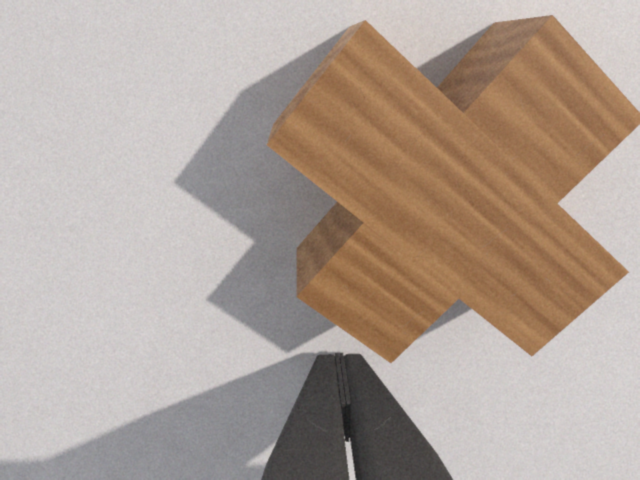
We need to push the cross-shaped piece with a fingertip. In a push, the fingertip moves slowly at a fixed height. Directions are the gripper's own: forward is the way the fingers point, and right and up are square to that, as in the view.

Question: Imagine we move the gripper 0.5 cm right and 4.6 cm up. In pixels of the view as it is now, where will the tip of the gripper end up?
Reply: [363, 213]

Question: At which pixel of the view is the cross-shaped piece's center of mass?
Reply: [442, 194]

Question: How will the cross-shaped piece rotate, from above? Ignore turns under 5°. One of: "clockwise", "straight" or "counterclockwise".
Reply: clockwise
